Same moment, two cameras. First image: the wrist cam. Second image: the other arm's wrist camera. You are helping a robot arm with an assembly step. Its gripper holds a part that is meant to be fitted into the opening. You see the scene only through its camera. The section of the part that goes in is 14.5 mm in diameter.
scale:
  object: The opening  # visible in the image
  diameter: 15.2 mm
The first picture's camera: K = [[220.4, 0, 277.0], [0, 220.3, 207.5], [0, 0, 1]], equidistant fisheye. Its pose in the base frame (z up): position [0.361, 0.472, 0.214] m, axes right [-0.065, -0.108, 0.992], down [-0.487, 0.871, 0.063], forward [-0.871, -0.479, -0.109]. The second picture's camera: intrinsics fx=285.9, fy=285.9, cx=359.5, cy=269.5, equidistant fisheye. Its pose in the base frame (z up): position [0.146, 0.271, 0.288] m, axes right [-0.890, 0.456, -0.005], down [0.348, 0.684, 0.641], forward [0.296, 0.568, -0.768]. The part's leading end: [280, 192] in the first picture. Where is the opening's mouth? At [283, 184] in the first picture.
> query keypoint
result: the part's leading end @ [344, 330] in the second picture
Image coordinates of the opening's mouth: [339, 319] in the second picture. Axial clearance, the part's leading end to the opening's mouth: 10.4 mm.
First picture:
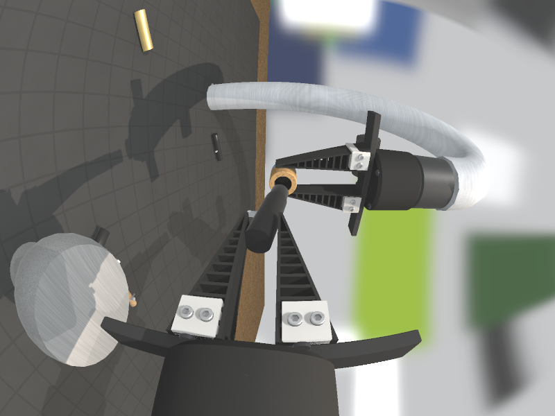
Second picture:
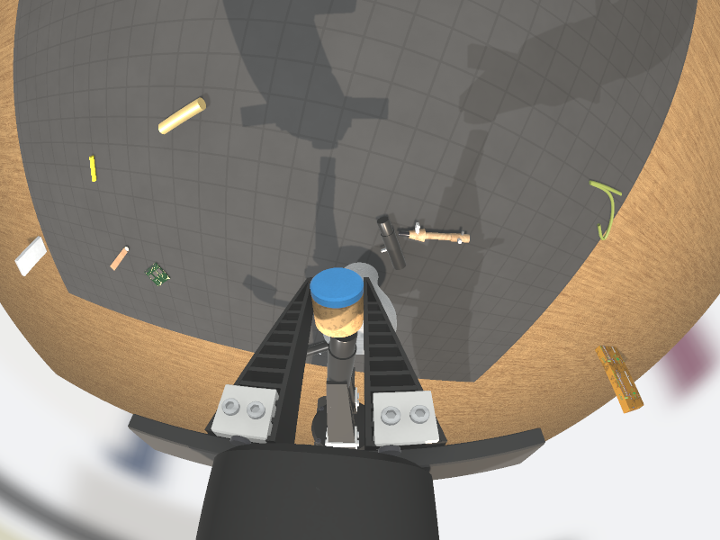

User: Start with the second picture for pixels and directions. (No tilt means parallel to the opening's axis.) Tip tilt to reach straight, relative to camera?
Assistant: 9° away from the camera.
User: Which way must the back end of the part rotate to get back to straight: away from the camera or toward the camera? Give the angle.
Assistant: Toward the camera, 9°
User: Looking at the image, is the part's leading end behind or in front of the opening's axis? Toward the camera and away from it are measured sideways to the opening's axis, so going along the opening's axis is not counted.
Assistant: behind
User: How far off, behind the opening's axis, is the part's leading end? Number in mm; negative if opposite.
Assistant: 2
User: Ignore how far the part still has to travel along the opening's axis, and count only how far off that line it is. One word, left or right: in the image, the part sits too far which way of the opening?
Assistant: right
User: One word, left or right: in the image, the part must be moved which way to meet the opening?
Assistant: left
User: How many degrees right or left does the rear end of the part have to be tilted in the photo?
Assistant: 6° right.
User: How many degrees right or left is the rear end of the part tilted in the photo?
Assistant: 6° left.
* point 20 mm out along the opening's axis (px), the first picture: [282, 196]
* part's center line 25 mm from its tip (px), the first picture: [273, 205]
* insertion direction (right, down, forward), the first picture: [0.05, -0.56, 0.83]
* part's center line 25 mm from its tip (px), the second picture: [341, 353]
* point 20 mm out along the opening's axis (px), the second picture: [341, 345]
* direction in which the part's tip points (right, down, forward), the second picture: [0.11, -0.72, -0.69]
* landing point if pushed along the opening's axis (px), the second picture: [343, 317]
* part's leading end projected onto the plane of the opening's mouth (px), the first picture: [280, 186]
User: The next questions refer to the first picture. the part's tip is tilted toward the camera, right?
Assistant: no
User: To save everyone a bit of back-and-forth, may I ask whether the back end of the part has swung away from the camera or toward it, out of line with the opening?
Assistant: Toward
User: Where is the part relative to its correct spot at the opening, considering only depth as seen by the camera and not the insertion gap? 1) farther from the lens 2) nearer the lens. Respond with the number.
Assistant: 1
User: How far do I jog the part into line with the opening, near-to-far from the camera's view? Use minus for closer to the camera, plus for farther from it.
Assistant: -2 mm
